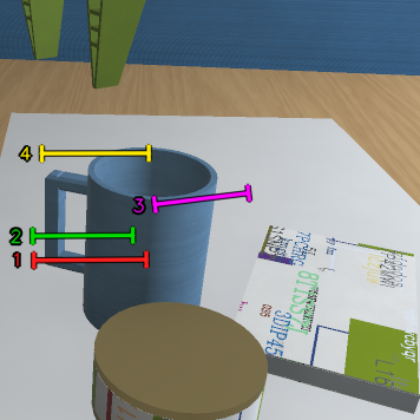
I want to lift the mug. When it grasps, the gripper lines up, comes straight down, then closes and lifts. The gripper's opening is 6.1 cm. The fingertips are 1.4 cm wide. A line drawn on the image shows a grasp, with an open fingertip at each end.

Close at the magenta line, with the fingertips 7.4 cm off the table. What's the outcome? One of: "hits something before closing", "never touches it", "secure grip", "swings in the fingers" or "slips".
secure grip
